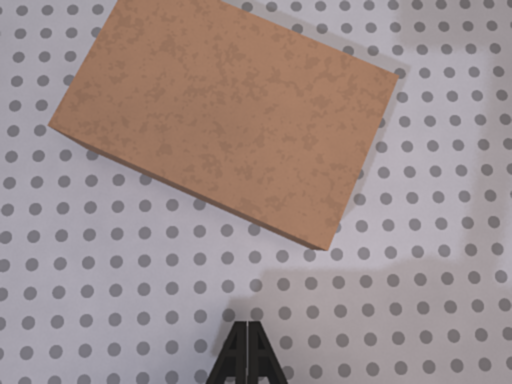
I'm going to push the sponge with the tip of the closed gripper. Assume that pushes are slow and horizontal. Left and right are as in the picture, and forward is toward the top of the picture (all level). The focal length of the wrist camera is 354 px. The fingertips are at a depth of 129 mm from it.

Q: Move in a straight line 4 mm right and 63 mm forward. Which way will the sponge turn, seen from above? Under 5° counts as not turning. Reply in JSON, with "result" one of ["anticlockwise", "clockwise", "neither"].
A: {"result": "anticlockwise"}

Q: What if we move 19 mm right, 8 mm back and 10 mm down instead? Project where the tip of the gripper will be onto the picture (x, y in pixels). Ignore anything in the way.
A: (296, 345)

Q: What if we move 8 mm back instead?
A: (247, 352)
